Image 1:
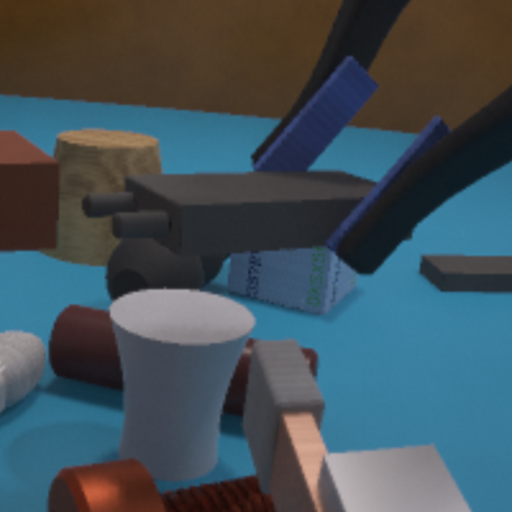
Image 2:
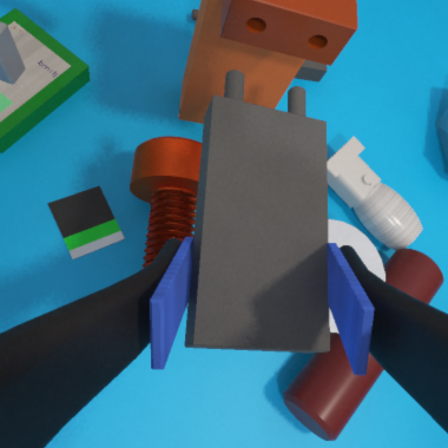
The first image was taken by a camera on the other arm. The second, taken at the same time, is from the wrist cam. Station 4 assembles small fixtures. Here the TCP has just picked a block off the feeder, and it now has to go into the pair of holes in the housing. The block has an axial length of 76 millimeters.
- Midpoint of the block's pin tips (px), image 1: x=99, y=215
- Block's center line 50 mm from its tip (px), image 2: x=261, y=246
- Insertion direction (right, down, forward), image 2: [0.03, -0.95, 0.32]

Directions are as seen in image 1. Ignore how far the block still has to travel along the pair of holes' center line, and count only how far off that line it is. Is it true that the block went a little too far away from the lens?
No

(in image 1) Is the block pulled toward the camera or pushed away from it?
pulled
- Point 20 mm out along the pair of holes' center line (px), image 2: x=286, y=91
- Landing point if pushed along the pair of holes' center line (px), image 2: x=268, y=45

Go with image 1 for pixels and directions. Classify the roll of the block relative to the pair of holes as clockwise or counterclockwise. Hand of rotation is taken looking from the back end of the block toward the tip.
Clockwise
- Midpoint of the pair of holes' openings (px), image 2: x=287, y=33
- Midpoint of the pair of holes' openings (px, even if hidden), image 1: x=35, y=184

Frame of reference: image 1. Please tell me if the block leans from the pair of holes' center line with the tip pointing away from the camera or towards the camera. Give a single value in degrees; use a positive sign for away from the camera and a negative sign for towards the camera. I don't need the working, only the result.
0
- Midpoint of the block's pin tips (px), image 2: x=266, y=82
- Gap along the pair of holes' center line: 13.6 mm

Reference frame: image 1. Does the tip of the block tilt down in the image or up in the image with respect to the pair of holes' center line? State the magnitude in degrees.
0°
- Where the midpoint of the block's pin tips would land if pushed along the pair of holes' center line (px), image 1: x=38, y=218
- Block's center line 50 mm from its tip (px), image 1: x=292, y=206
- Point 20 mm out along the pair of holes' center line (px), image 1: x=121, y=182

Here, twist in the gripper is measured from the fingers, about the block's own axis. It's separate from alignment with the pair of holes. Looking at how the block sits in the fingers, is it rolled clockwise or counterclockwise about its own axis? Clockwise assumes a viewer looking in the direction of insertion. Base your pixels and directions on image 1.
Clockwise
